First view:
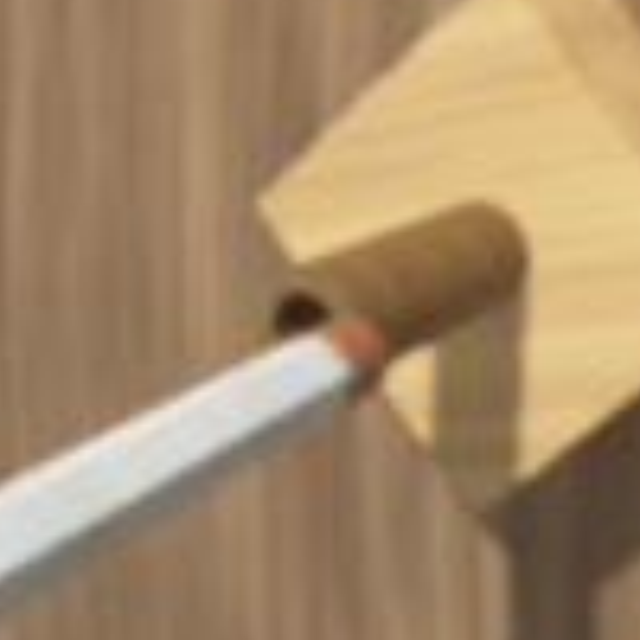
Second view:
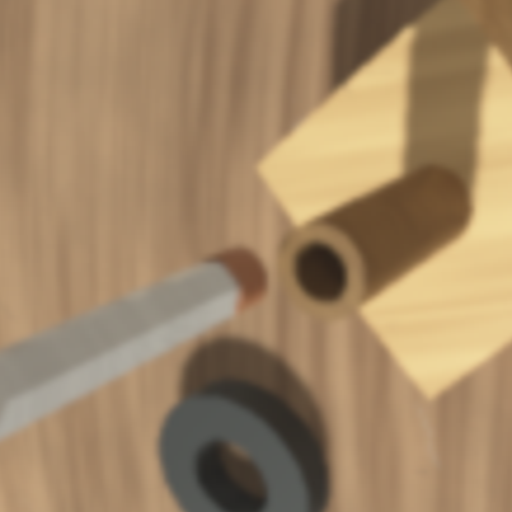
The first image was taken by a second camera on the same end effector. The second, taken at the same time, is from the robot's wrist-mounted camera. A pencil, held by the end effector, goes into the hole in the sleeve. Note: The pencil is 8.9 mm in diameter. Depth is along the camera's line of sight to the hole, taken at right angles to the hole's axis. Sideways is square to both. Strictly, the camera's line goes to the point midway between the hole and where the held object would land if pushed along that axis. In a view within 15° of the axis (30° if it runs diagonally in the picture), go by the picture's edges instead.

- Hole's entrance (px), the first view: (305, 333)
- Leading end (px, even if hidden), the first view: (358, 353)
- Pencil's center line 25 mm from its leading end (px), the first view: (228, 425)
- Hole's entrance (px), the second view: (320, 272)
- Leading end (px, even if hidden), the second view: (247, 274)
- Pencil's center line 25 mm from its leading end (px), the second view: (147, 321)
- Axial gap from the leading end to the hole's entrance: 0.0046 m
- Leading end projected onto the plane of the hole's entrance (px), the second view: (263, 266)
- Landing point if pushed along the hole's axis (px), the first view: (380, 342)
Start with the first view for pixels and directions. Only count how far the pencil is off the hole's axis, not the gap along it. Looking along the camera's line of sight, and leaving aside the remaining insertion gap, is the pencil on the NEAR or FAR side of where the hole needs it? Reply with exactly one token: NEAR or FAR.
NEAR
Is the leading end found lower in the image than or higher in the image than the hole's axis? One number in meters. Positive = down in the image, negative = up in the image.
+0.0044
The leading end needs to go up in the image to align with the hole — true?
Yes
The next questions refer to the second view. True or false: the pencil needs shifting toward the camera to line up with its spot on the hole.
True
